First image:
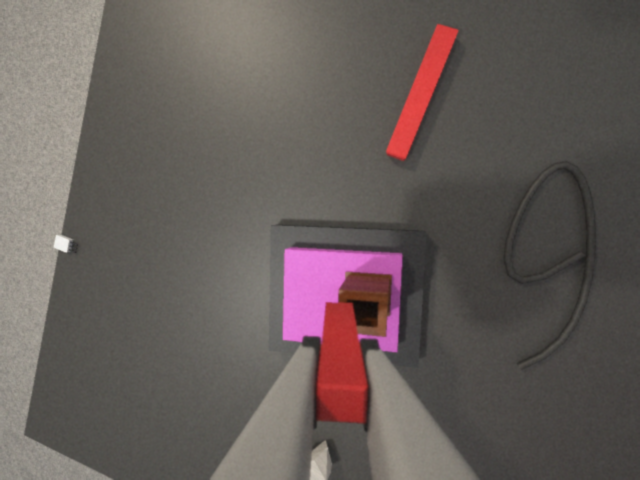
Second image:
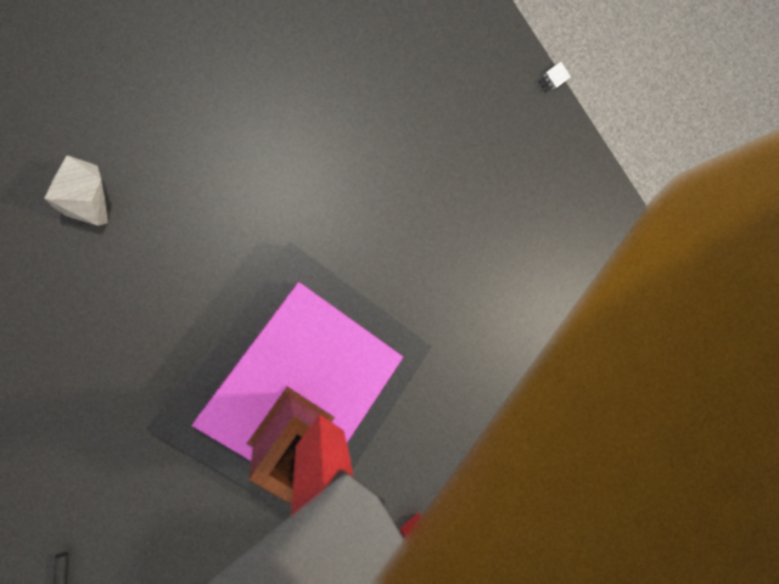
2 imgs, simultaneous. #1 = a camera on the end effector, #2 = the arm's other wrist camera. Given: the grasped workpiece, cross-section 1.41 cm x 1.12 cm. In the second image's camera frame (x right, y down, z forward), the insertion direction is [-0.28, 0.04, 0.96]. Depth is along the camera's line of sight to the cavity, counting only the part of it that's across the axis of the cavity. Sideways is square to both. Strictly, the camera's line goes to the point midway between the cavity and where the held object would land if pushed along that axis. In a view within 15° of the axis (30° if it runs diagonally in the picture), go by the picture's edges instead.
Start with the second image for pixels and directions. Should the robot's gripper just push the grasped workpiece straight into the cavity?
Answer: No. Tilt the grasped workpiece's back end 7° right and 6° toward the camera, pivoting on its tip. Move the grasped workpiece 9.9 mm left and 7.4 mm away from the camera. Then slide it straight in.
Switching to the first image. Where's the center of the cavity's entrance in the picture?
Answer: (362,313)
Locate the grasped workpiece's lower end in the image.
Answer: (338,312)
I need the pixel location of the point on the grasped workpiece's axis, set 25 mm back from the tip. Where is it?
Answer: (339,328)
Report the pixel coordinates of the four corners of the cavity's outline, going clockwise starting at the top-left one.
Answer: (346,299), (378,301), (377,327), (345,324)
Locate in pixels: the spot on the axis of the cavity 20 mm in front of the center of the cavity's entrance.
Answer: (358,325)
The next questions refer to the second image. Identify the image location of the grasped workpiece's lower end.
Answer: (320,437)
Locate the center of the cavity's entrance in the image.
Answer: (298,463)
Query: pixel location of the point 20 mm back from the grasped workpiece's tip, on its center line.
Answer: (321,463)
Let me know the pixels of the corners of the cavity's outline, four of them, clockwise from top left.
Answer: (296,433), (328,453), (301,494), (268,475)
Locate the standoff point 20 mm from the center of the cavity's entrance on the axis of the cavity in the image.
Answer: (303,486)
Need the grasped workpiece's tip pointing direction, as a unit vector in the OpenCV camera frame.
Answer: [-0.19, -0.09, 0.98]
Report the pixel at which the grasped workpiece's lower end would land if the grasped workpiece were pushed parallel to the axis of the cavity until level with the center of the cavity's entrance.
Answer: (319,434)
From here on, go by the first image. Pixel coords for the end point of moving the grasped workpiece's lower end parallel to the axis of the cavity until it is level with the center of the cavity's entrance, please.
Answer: (339,310)
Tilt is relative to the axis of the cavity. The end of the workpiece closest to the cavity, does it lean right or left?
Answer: It leans left.
